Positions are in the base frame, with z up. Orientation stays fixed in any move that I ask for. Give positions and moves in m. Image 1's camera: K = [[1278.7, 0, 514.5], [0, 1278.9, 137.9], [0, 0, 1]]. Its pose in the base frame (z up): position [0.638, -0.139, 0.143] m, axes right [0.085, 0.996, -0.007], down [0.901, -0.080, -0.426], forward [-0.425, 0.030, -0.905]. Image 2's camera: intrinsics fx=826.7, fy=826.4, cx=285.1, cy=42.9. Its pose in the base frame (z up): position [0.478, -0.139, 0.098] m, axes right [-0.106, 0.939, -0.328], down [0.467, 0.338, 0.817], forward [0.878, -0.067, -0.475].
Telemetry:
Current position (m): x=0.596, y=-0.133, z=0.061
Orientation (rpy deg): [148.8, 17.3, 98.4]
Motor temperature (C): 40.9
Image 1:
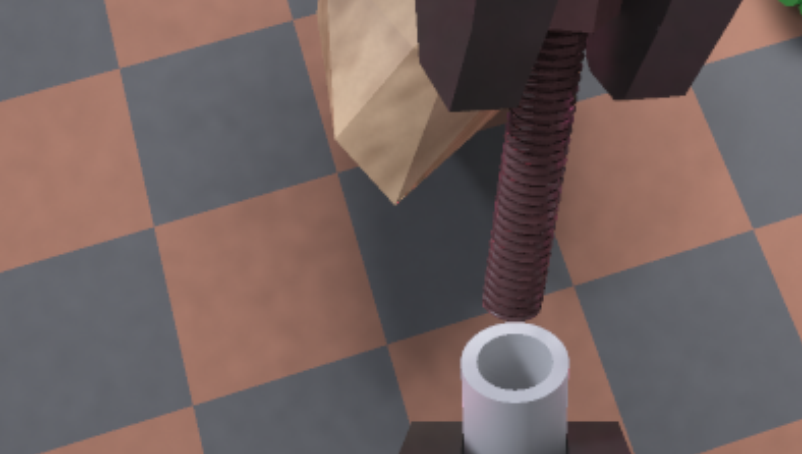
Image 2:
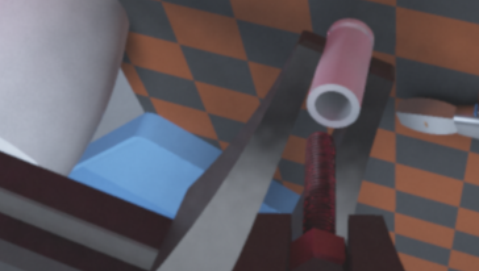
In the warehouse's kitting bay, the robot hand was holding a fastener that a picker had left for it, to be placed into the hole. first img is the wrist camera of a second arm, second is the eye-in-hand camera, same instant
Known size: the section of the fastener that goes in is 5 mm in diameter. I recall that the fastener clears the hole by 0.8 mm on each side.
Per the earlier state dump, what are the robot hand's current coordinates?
x=0.596, y=-0.133, z=0.061
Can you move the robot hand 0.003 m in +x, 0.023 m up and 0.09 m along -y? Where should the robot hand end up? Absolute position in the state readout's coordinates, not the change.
x=0.599, y=-0.223, z=0.084
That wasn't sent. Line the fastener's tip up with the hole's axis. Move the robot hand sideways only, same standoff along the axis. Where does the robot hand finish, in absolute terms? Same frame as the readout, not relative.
x=0.594, y=-0.133, z=0.060
